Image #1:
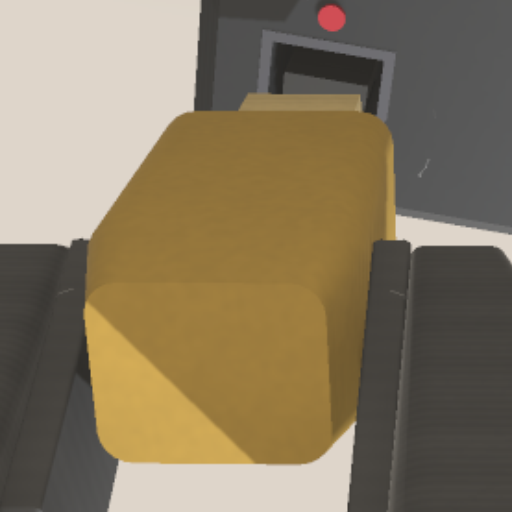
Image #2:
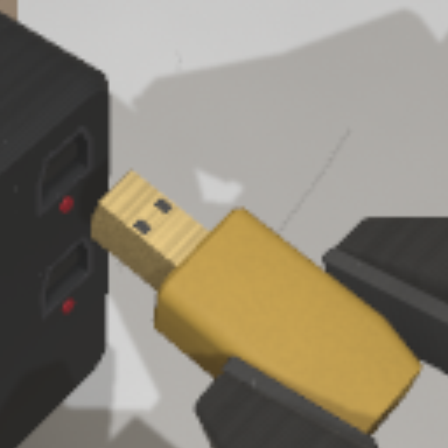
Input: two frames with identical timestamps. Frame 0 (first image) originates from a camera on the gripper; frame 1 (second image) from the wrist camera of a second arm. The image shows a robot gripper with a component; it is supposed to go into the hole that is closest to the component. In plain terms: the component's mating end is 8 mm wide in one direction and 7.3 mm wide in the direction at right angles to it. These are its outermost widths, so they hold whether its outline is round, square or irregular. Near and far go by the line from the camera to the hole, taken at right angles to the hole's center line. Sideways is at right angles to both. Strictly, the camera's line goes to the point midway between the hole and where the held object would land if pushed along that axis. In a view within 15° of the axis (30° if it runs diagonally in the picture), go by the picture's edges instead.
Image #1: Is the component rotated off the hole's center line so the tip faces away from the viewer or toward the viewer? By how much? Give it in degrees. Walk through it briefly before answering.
Tip at x=307, y=141
30 mm back along its center line: x=235, y=313
If it were straight, that would be at x=218, y=392
The difference has a component of 74.3 px toward the viewer
At about 14.46 px/mm, that's 74.3 / 14.46 = 5.1 mm
Its back end leans asin(5.1 / 30) = 10° that way, so its tip points away from the viewer
So: 10° away

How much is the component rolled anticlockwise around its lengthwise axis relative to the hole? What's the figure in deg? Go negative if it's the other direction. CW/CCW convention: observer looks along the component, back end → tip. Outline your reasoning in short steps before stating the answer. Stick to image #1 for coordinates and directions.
Across its tip, its midline runs from x=251, y=141 to x=362, y=142
Matched to the hole, that would run from x=251, y=132 to x=362, y=151
So it's rolled about 10° anticlockwise
So: 10
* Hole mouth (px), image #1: x=323, y=96
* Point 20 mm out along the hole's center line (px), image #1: x=275, y=232
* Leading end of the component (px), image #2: x=113, y=199
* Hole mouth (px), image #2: x=64, y=167
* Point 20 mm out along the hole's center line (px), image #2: x=202, y=257
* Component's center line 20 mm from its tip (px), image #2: x=251, y=311
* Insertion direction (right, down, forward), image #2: [-0.72, -0.45, 0.52]
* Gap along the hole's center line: 7.3 mm
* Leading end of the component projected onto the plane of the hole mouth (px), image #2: x=64, y=167
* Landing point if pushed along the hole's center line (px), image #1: x=323, y=97

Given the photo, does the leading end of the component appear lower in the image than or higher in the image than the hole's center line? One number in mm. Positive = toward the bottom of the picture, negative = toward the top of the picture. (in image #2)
0.0
